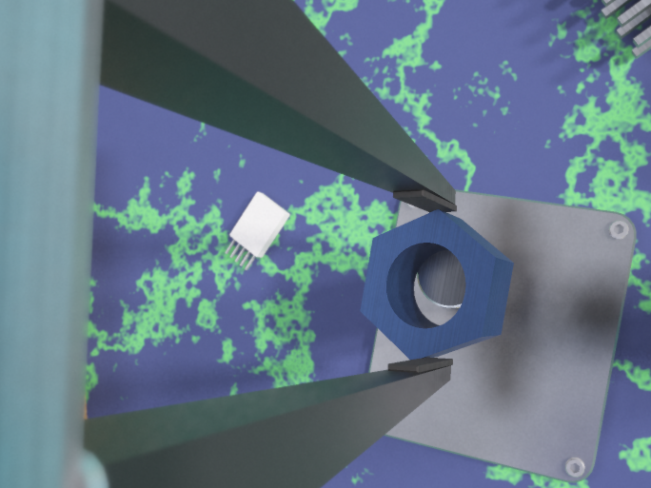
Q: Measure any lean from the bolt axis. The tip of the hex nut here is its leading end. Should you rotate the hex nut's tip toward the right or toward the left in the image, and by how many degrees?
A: Toward the left, 7°

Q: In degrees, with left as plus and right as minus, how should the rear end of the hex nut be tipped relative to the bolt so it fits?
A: -7°

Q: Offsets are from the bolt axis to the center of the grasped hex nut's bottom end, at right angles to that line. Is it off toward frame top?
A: No

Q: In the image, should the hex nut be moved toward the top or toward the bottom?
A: Top

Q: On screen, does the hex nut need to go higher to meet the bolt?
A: Yes
